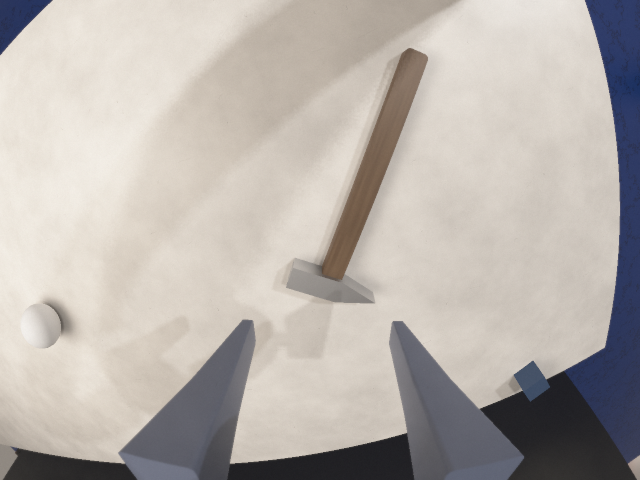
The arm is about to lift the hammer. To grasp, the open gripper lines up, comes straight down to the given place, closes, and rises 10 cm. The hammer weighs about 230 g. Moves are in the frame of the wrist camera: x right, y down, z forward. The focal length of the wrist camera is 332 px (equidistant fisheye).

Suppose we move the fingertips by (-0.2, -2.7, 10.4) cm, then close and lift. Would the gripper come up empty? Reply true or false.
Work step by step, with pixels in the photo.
Open fingertips: (274, 268) and (363, 269)
Their height above the table: 0.8 cm
Way in: clear.
The fingers overlap it by 1.3 cm from their tips.
Width at the pads: 5.0 cm
Once gripped, the pads press on it about 15° from head-on.
Weight: about 230 g
Center of mass: (331, 268), 1.2 cm horizontally from the middle of where it's gripped
The pads can hold that.
Answer: false

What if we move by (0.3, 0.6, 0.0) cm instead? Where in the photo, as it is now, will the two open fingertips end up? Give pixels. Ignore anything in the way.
(259, 340) and (394, 341)

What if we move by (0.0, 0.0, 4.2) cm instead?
(266, 314) and (377, 315)
